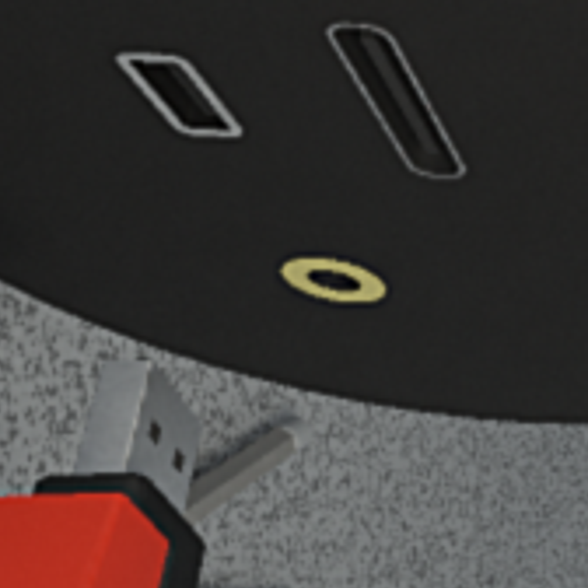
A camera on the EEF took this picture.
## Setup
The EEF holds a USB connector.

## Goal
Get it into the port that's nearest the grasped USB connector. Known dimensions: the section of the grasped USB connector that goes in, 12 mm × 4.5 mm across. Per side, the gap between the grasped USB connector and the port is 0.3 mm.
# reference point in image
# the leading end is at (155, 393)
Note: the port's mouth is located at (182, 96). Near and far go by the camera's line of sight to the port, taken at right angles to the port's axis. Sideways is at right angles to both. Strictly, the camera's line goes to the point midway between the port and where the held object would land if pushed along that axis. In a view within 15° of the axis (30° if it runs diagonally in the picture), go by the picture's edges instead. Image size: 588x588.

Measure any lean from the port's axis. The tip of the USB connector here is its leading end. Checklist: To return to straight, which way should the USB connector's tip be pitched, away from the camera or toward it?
The tip should be pitched 11° toward the camera.
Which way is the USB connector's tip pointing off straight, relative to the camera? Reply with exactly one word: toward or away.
away
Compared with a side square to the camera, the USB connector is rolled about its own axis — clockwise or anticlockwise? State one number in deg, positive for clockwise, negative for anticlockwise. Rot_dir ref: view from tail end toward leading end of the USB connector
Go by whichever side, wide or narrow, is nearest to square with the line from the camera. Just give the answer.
-28
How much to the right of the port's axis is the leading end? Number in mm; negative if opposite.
4
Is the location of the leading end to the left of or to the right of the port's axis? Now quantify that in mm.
Right, 4 mm
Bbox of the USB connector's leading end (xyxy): [102, 357, 204, 426]
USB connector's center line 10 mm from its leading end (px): (131, 490)
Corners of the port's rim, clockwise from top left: (126, 59), (178, 61), (233, 131), (185, 128)
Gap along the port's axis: 31 mm
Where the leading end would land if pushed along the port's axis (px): (230, 99)
